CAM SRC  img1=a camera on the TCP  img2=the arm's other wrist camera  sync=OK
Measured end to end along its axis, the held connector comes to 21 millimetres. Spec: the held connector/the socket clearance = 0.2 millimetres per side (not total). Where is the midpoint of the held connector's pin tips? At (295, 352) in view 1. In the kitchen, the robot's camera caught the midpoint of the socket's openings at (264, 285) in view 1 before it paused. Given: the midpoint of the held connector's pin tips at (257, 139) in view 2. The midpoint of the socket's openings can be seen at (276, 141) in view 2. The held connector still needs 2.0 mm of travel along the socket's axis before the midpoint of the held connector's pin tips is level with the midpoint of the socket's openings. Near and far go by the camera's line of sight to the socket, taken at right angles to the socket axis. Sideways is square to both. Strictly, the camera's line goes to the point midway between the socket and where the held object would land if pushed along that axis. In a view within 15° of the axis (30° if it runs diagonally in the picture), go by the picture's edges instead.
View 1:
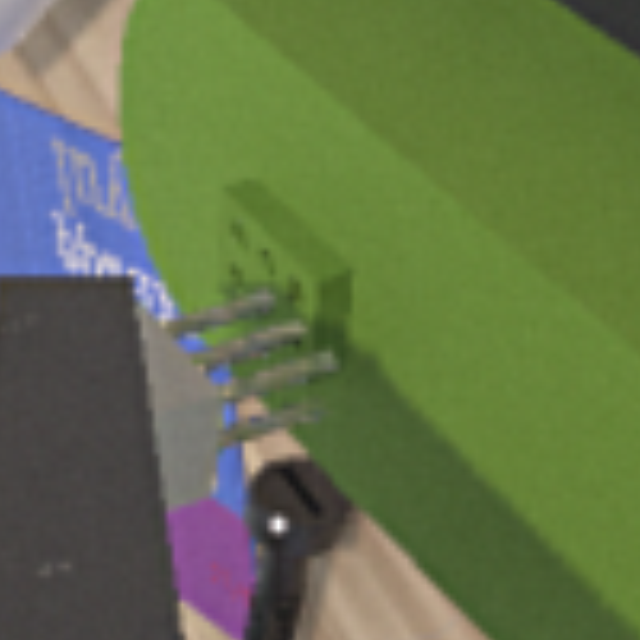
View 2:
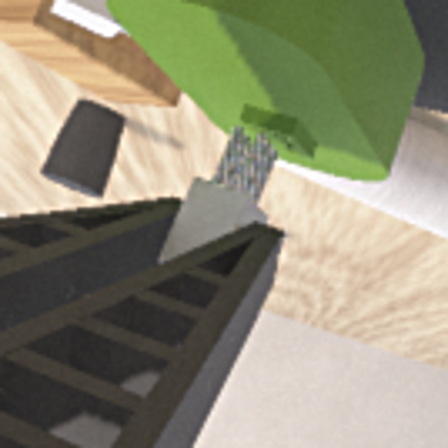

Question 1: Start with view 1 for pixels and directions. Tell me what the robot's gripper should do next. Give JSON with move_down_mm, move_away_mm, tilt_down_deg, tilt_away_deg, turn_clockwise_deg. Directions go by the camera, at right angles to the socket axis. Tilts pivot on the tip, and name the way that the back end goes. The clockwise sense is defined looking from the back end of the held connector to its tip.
{"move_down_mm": -4.8, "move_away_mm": 5.3, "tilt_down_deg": 1, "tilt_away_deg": 2, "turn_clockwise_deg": 0}
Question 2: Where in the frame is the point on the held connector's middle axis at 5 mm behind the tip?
(226, 374)
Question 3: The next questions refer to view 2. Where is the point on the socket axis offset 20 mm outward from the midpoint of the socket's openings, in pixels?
(229, 270)
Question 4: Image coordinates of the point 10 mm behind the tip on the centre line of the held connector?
(229, 205)
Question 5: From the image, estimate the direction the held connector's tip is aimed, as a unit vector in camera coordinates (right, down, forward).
[0.37, -0.85, 0.37]
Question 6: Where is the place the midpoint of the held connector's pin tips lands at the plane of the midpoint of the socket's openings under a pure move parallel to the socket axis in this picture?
(262, 126)
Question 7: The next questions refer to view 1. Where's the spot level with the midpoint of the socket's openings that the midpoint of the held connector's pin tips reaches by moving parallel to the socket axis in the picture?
(323, 342)
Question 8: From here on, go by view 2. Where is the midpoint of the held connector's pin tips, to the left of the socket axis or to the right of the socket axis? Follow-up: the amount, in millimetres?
left, 3 mm
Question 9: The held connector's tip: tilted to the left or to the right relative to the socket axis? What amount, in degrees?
right, 3 degrees
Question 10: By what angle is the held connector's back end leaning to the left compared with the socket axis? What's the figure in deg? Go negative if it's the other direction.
3
